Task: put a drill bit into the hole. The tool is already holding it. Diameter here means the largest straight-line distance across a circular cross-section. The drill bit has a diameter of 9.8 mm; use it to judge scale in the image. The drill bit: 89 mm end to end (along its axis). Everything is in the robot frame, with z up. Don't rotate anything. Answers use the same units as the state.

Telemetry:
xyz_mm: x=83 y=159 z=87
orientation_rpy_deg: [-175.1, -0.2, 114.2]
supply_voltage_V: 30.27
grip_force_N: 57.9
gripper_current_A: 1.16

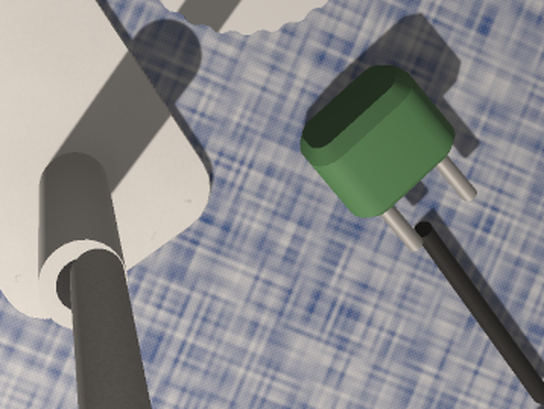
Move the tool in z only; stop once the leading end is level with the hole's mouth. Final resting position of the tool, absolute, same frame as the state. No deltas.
x=83 y=159 z=72

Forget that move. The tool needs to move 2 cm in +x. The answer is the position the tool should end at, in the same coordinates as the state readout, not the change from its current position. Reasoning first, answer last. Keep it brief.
Now at x=83 y=159 z=87
Move by x=20 y=0 z=0
x: 83 + 20 = 103
y: 159 + 0 = 159
z: 87 + 0 = 87
So: x=103 y=159 z=87
